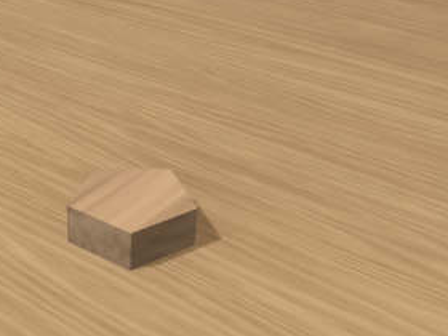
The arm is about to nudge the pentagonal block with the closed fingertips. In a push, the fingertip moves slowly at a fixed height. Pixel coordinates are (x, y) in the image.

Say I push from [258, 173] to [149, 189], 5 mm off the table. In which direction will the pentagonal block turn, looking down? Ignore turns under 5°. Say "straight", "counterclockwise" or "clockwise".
counterclockwise
